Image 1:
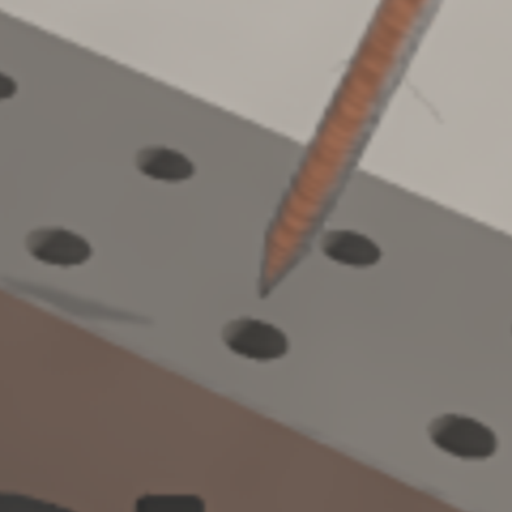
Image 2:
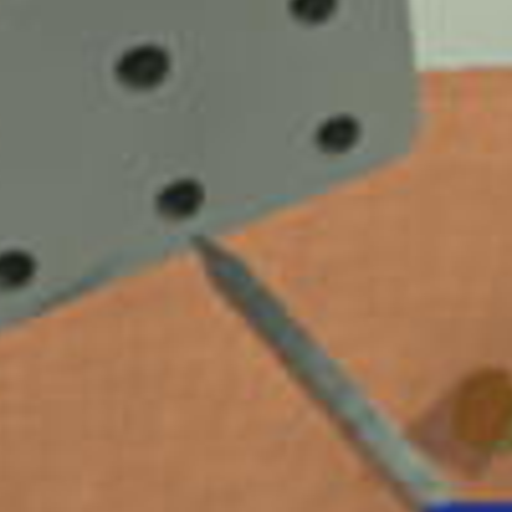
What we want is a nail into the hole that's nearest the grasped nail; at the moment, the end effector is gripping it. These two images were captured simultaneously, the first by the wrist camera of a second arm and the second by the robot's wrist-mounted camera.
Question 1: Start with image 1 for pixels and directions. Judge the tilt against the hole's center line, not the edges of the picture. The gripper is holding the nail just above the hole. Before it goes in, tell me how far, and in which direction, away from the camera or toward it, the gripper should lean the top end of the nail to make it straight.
3.3 degrees, away from the camera
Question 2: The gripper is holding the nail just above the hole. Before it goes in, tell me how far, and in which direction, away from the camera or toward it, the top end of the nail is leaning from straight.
3.3 degrees, toward the camera
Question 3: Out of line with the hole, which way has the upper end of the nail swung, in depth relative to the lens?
Toward the lens
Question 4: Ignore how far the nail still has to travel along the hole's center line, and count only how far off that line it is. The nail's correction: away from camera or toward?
Away from the camera.
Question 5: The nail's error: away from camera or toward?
Toward the camera.
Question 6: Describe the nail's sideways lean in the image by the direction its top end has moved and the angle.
Right, 10.2°
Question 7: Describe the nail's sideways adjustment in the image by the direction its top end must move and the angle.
Left, 10.2°
